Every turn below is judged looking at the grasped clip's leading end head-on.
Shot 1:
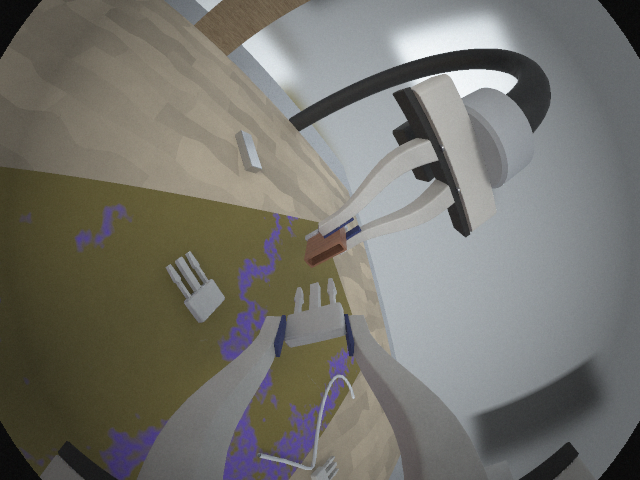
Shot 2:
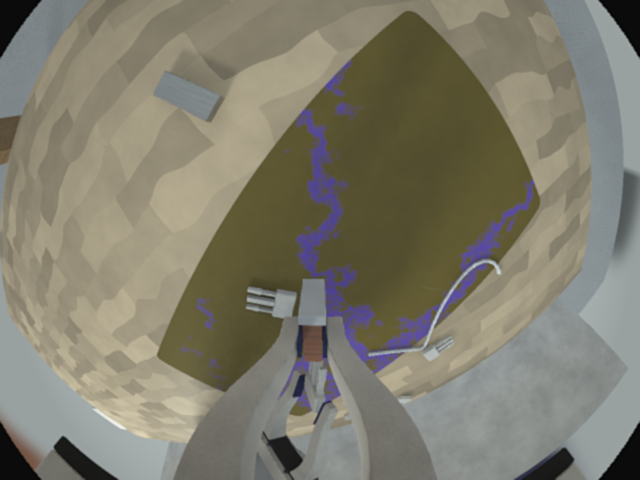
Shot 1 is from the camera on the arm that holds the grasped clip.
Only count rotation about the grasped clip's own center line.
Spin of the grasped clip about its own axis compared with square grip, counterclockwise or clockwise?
clockwise
